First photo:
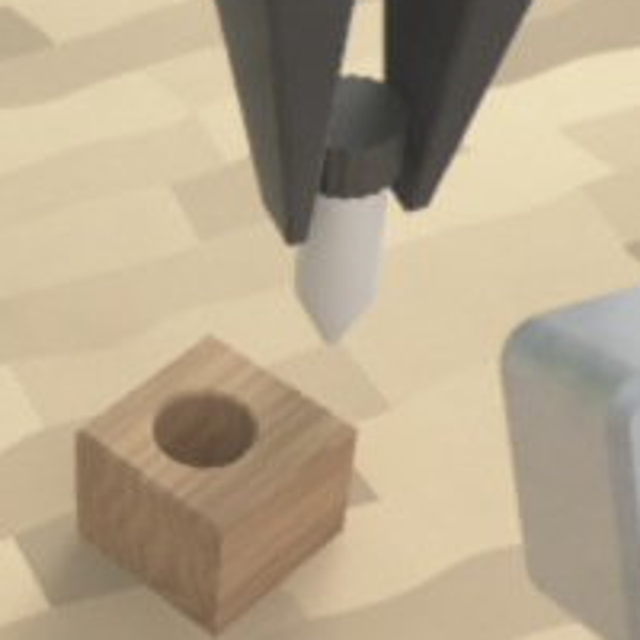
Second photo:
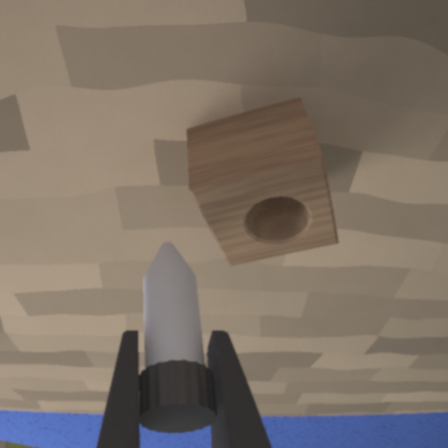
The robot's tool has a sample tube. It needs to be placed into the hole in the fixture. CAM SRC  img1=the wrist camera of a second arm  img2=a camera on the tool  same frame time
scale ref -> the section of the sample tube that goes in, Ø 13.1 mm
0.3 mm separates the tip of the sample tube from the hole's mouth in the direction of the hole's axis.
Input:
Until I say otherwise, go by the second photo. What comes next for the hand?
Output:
Swing the sample tube's rear end 4 degrees to the left and 3 degrees away from the viewer, pivoting on its tip. Move the sample tube 28.7 mm to the right and 6.3 mm toward the viewer. Then slide it straight in.
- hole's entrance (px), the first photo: (203,427)
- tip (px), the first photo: (330,336)
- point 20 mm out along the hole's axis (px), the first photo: (208,335)
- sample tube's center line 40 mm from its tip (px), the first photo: (346,153)
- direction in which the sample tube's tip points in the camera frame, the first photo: [0.09, 0.61, 0.79]
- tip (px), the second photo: (167,246)
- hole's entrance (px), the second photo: (278,221)
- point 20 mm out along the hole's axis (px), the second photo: (289,287)
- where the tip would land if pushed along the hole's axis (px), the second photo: (167,245)
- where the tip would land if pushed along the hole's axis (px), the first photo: (330,337)
